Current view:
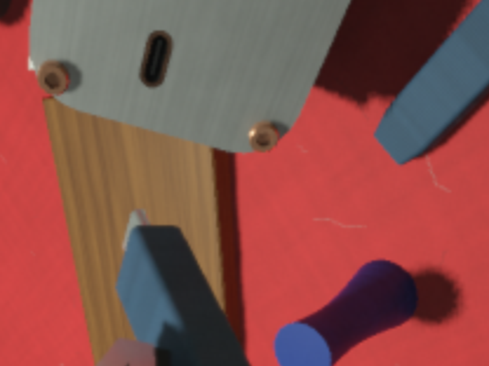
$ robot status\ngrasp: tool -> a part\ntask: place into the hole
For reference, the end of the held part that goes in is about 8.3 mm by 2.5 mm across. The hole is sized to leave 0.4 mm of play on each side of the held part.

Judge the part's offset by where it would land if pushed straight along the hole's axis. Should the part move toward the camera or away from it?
toward
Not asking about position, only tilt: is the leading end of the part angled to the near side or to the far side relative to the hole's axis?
Near side
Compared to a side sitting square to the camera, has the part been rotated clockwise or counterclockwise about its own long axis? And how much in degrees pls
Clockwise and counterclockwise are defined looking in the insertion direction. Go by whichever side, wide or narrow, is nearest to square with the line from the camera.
Clockwise, 33°
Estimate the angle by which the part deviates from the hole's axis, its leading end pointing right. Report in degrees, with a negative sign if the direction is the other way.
-20
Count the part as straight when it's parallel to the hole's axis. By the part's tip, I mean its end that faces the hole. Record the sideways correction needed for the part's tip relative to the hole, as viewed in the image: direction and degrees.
Right, 20°
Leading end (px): [133, 229]
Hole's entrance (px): [155, 59]
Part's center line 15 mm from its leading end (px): [162, 292]
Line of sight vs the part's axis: 42°
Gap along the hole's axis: 43 mm
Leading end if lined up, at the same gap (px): [148, 187]
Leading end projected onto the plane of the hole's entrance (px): [143, 99]
